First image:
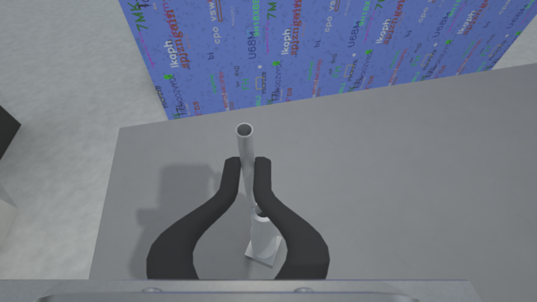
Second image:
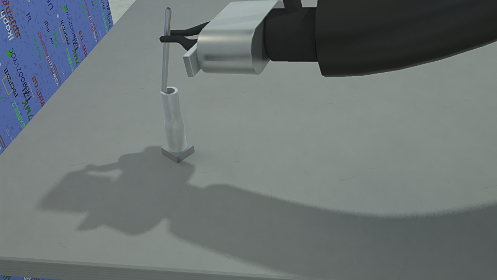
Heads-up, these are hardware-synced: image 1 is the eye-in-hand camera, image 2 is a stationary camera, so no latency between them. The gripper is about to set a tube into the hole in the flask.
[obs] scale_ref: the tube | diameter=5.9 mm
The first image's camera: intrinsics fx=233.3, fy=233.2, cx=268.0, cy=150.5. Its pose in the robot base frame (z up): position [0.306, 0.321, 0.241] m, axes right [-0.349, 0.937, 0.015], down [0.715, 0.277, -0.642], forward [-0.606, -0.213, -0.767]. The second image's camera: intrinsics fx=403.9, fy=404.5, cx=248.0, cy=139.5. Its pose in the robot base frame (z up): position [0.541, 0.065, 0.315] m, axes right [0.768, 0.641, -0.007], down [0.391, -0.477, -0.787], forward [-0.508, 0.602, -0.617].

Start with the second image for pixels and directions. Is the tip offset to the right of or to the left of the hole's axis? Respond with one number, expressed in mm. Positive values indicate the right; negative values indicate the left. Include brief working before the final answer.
Tip at (163, 90), hole at (169, 90)
Gap along the axis ≈ 4.3 mm
Pushed straight in, it lands at (164, 94)
Its miss has a component of 5.2 px to the left
Scale that way ≈ 0.96 px/mm
Offset = 5.2 / 0.96 = 5.4 mm
Answer: -5.4

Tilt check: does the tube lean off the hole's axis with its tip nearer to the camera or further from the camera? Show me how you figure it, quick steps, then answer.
If it were straight, the tube would be seen about 60° from end-on
It's seen about 55° from end-on
Its rear end leans 60 - 55 = 5° nearer to the camera, so its tip points further from the camera
Answer: further

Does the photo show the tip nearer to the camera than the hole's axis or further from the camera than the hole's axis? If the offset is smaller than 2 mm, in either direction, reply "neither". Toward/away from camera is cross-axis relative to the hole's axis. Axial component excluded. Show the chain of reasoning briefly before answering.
The second image: tip at (163, 90), hole at (169, 90)
The first image: tip at (251, 204), hole at (263, 209)
Let g be the gap along the axis, d the offset away from the second image's camera, and s the offset to the right in the second image
s ≈ -5.4 mm
In the second image it looks 0.7 mm out along the axis: 0.86 g + 0.51 d = 0.7
In the first image it looks -8.0 mm across the axis (right is positive): 0.85 d + 0.53 s = -8.0
Solving: g = 4.4 mm, d = -6.0 mm
Answer: nearer
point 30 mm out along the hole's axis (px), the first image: (263, 186)
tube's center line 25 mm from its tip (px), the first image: (250, 192)
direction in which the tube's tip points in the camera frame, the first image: [-0.03, 0.48, 0.87]
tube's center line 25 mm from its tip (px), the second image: (165, 70)
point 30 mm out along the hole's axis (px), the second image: (165, 65)
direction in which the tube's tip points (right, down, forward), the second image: [-0.18, 0.75, 0.64]
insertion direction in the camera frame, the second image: [0.01, 0.79, 0.62]
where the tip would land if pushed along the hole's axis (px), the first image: (252, 207)
